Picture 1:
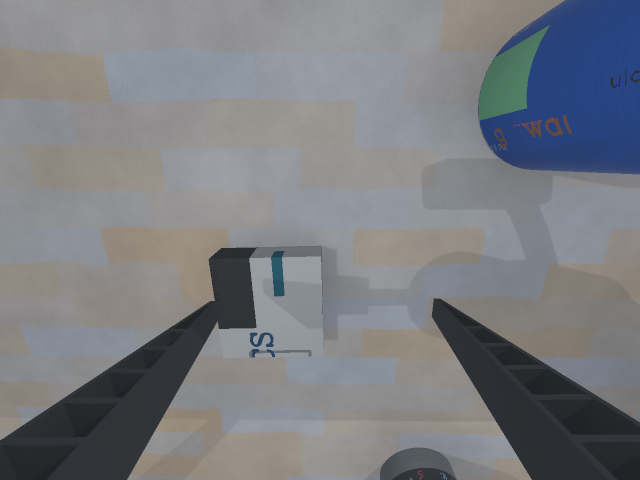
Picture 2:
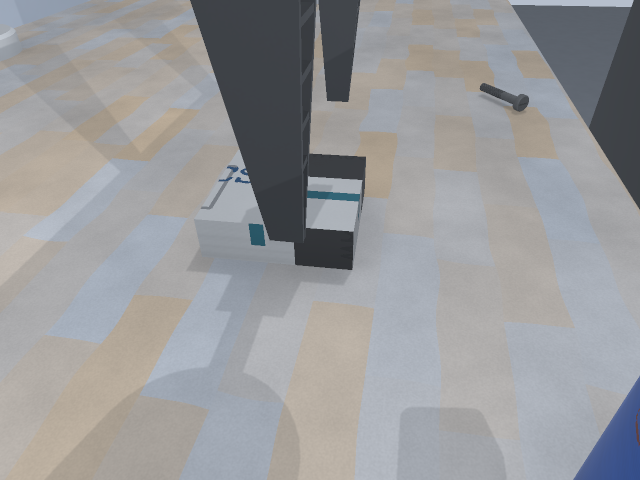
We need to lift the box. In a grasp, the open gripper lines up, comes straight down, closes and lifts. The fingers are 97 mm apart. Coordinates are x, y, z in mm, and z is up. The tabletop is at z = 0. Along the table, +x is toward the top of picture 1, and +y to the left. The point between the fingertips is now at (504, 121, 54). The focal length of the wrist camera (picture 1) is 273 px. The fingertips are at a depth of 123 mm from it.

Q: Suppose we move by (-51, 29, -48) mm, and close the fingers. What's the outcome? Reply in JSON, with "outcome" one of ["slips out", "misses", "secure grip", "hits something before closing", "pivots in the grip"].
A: {"outcome": "secure grip"}

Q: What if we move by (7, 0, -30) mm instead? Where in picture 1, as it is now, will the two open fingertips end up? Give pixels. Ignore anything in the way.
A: (236, 269) and (412, 266)

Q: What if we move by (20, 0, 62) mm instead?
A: (100, 377) and (558, 374)

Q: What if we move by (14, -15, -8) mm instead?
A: (253, 274) and (463, 271)

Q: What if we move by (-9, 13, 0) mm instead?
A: (191, 328) and (401, 325)

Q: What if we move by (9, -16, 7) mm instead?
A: (247, 300) and (481, 298)

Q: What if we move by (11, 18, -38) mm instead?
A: (208, 258) and (377, 256)
